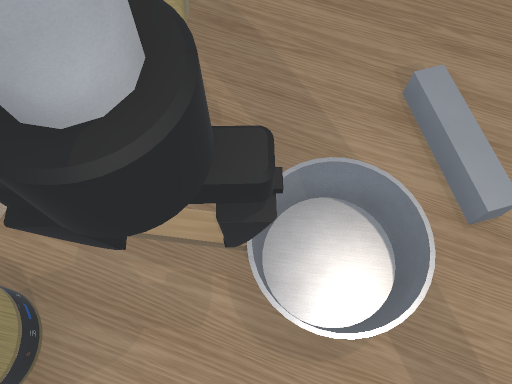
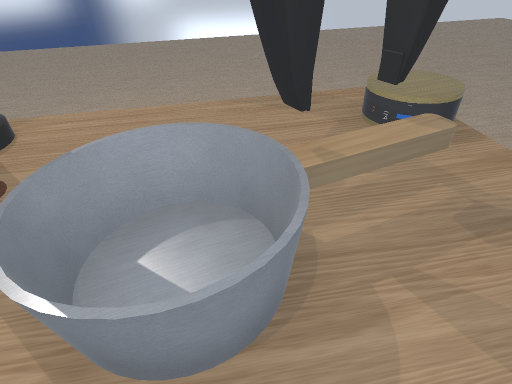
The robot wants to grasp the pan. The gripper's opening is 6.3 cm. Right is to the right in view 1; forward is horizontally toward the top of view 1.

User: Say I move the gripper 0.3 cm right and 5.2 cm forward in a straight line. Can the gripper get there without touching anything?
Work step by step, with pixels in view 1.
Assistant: Path of the gripper's tip: (176, 238) to (186, 166)
Height above the table: 7.1 cm to 7.1 cm
Nothing is in the way.
Answer: Yes
